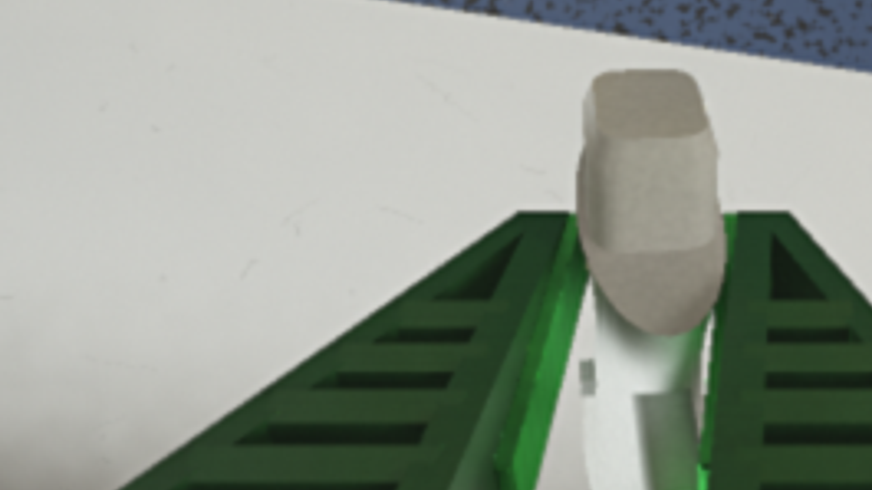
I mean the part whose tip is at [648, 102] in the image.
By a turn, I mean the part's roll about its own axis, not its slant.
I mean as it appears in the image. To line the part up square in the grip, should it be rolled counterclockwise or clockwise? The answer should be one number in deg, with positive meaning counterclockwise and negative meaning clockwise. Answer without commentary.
-12
